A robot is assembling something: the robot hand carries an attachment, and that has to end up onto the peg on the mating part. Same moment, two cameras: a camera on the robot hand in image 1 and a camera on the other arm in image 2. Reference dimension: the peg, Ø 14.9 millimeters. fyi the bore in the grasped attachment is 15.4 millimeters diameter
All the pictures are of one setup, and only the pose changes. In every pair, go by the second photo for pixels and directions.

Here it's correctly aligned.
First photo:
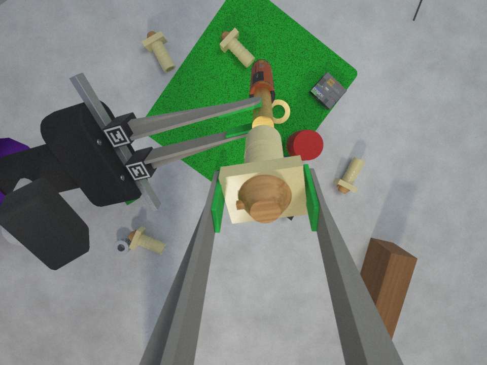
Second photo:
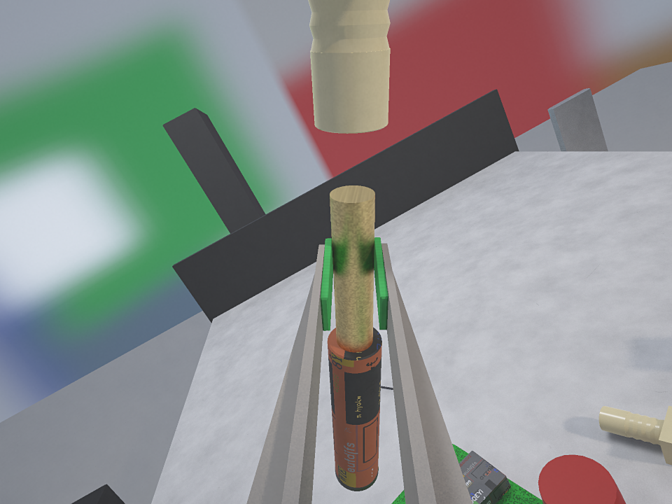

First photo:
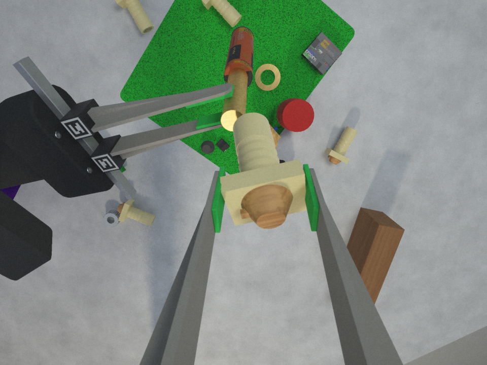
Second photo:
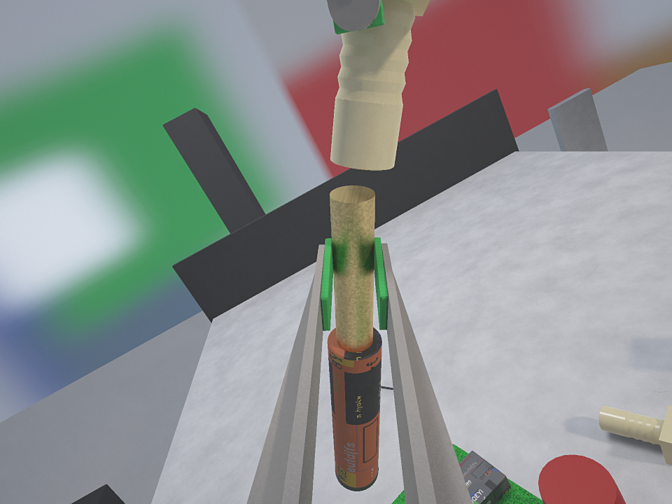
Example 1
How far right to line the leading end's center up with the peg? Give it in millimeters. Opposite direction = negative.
-3.4

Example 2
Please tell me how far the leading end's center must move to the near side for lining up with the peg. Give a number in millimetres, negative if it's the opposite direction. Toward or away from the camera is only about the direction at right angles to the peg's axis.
+10.6

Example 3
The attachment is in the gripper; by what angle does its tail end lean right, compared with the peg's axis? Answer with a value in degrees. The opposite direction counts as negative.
+6.7
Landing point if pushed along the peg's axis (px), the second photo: (362, 181)

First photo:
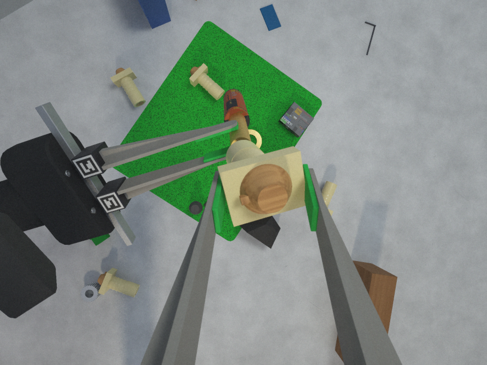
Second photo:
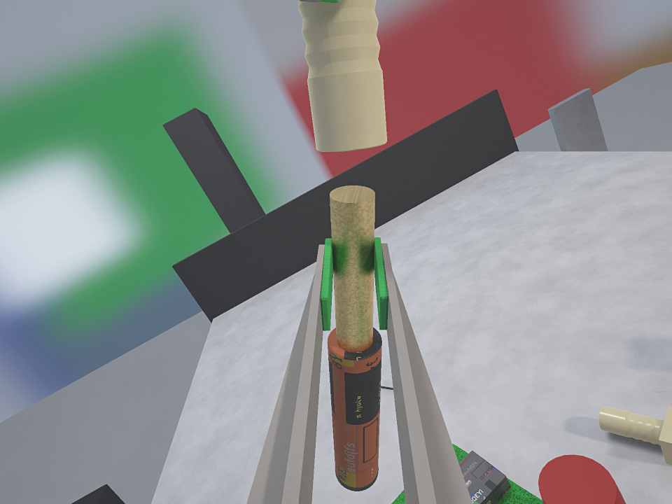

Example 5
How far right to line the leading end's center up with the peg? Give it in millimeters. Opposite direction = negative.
0.0

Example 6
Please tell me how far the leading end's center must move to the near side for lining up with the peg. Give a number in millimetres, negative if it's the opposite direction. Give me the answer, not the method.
-0.1

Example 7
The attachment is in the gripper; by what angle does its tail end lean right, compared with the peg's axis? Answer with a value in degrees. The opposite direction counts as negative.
-4.9
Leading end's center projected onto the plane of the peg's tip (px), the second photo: (352, 193)

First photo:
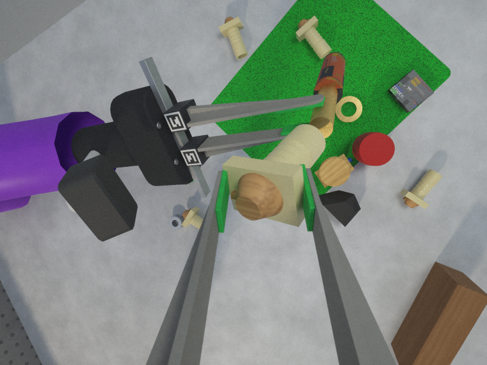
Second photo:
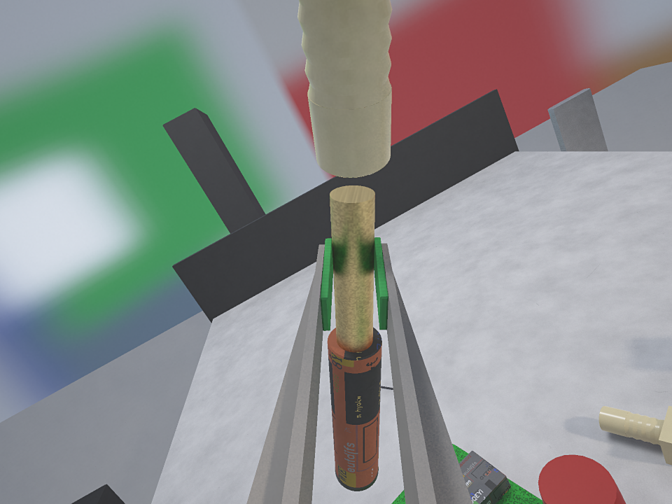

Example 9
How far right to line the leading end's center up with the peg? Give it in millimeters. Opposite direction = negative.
-0.5

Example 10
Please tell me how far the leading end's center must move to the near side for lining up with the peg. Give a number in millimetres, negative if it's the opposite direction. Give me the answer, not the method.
-6.3

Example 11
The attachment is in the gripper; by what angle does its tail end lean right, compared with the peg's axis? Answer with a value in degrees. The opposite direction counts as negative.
-2.3
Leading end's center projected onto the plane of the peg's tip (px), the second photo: (353, 201)

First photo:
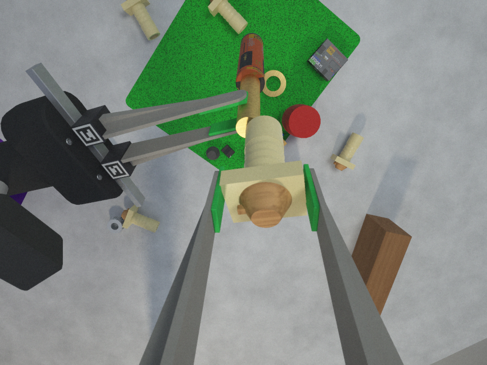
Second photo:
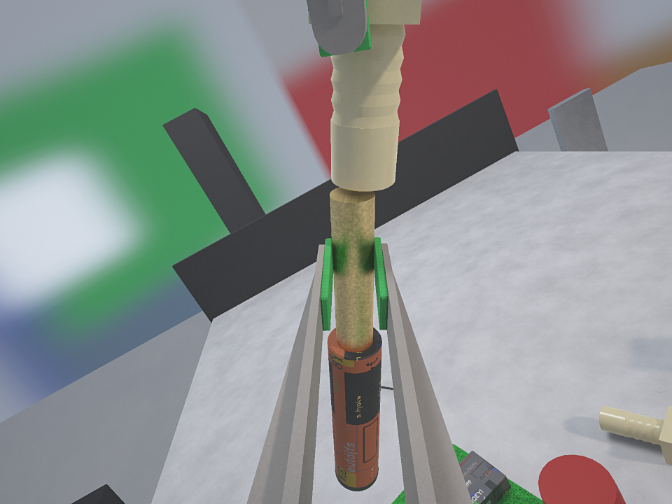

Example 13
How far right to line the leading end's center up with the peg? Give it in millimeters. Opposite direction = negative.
-3.6

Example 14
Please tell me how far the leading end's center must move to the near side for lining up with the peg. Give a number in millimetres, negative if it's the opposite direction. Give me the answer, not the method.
+8.7

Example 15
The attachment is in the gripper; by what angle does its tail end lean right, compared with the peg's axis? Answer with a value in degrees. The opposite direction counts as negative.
+1.9
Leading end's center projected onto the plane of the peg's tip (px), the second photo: (363, 183)
